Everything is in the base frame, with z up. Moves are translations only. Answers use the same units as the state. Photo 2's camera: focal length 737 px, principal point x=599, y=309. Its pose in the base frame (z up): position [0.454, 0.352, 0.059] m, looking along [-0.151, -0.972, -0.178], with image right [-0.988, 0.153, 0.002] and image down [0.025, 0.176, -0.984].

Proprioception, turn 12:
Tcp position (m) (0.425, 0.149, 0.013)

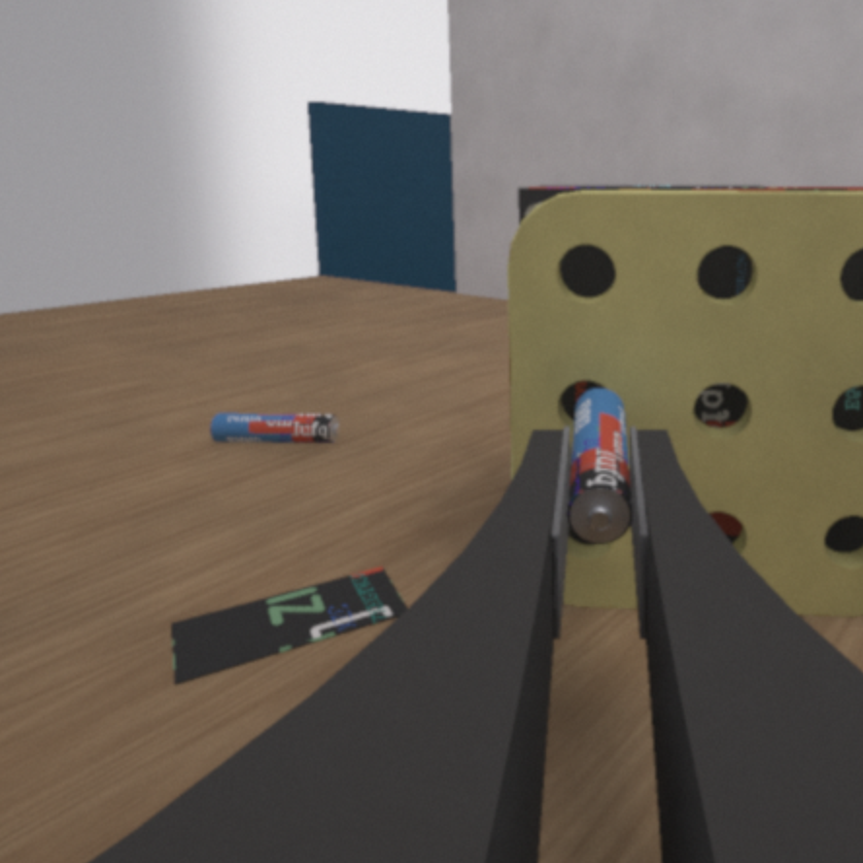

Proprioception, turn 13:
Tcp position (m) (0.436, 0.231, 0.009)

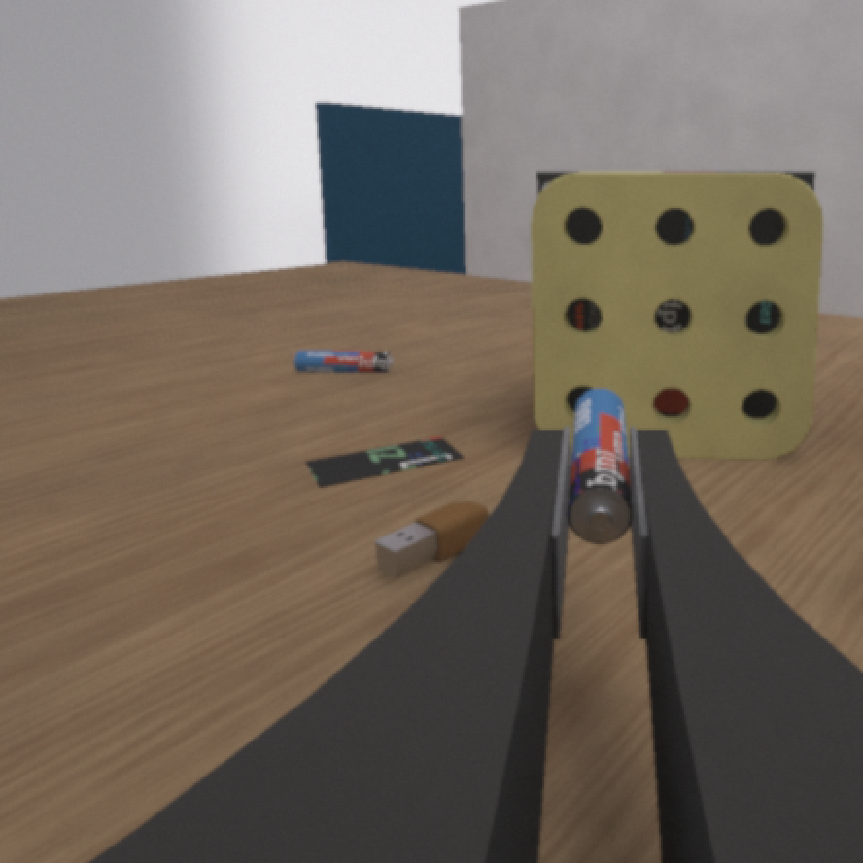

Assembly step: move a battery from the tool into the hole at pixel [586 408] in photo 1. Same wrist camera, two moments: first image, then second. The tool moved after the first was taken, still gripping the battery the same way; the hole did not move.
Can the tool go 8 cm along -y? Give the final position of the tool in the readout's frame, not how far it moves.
(0.436, 0.151, 0.009)
